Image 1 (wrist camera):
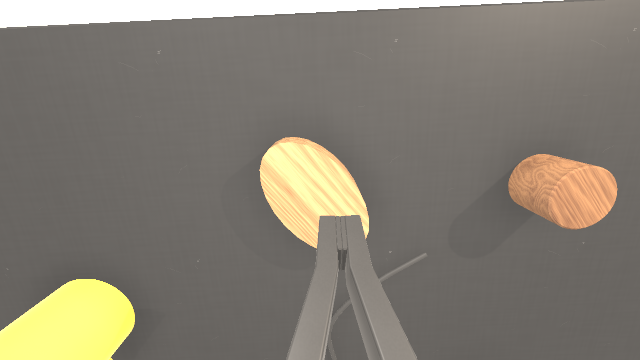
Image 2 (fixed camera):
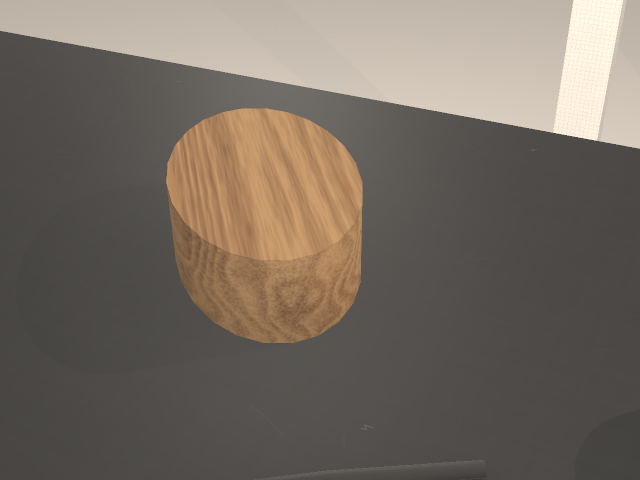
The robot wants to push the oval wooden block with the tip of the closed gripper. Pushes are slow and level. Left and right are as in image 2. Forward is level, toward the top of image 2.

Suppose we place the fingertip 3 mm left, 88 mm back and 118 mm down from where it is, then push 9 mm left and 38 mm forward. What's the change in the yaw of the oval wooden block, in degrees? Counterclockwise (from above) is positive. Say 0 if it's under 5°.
0

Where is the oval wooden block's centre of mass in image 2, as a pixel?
(264, 211)
